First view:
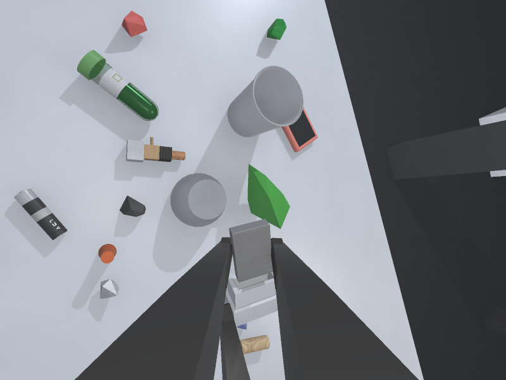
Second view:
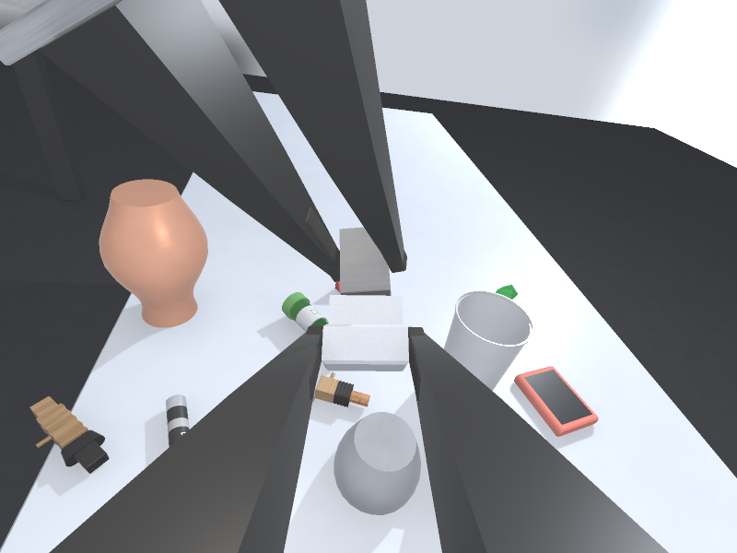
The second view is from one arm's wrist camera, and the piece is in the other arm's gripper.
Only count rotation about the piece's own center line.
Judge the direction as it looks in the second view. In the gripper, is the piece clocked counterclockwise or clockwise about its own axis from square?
clockwise
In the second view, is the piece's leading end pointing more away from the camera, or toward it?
toward
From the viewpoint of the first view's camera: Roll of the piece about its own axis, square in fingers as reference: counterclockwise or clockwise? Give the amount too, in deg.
20° counterclockwise
